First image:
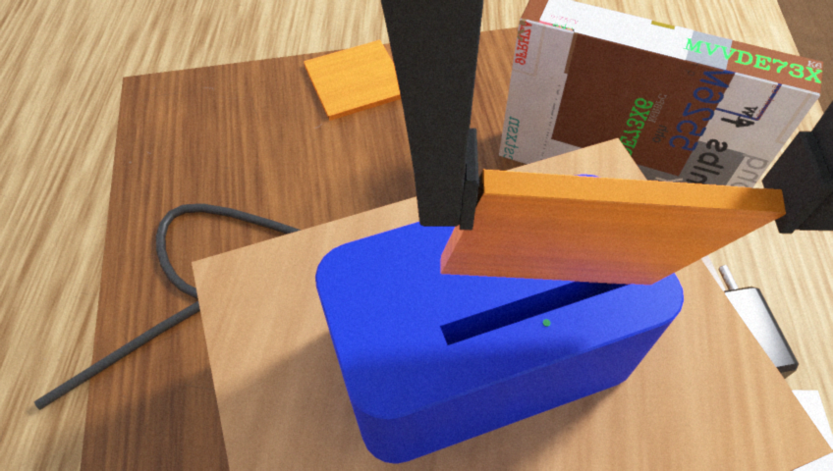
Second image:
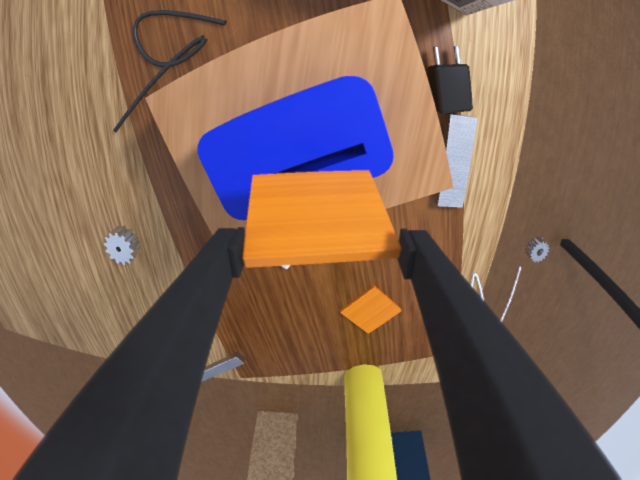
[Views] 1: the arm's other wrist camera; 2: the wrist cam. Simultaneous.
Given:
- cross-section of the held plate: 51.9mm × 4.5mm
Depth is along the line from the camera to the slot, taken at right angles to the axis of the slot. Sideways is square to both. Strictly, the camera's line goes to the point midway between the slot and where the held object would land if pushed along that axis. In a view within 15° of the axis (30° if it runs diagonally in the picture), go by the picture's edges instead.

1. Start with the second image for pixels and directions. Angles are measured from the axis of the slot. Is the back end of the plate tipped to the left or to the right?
right
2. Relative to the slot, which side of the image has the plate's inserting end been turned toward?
Left
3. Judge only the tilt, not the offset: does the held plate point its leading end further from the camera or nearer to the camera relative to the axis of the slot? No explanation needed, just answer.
nearer
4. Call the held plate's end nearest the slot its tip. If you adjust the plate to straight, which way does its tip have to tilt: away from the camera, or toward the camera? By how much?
Away from the camera, 13 degrees
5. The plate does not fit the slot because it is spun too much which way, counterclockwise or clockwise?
clockwise
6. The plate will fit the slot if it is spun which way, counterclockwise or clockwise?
counterclockwise
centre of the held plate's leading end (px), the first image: (546, 270)
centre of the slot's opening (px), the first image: (537, 304)
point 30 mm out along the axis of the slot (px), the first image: (556, 245)
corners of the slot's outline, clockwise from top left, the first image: (439, 325), (620, 266), (631, 284), (447, 345)
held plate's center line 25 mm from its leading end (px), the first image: (582, 239)
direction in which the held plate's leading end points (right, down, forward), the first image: [-0.10, 0.31, 0.94]
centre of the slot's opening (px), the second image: (313, 165)
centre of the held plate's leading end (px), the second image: (311, 176)
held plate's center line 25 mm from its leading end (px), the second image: (316, 210)
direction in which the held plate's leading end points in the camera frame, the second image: [-0.10, -0.68, 0.73]
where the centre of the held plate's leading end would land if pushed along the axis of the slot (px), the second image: (313, 165)
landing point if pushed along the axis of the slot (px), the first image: (535, 304)
